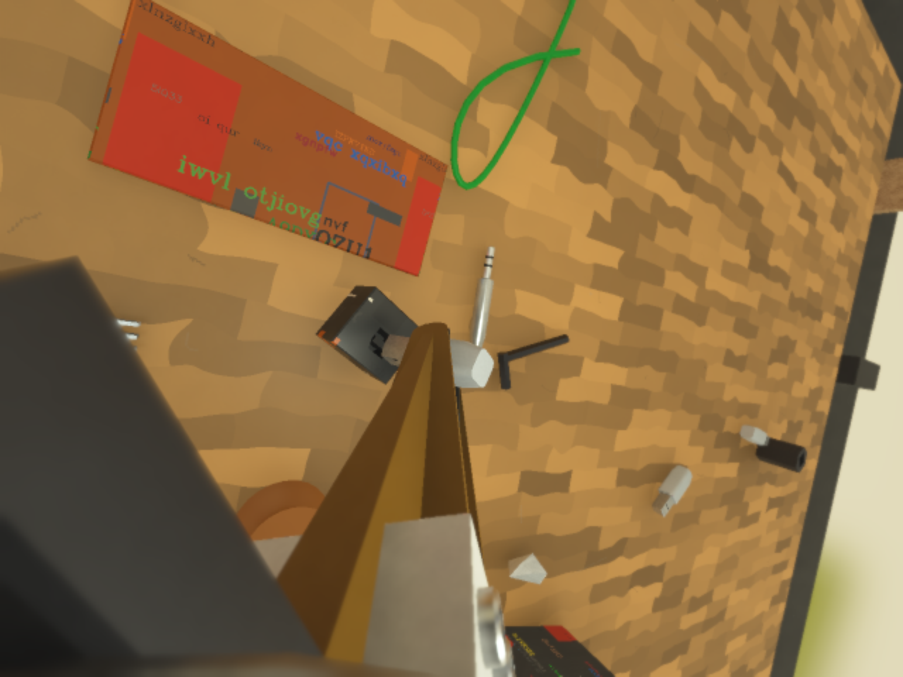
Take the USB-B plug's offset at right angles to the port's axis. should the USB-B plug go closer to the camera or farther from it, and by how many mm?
closer to the camera, 2.2 mm
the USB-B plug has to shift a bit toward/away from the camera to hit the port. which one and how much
toward, 2.2 mm
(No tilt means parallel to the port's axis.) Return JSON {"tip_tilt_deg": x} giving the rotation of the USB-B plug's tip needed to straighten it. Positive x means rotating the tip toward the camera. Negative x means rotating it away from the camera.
{"tip_tilt_deg": -20}
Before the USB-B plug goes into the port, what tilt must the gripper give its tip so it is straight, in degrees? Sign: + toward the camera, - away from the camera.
-20°
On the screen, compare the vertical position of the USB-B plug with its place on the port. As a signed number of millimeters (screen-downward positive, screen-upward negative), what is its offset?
+0.8 mm
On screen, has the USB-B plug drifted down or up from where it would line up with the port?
Down
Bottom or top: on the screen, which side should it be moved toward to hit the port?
top
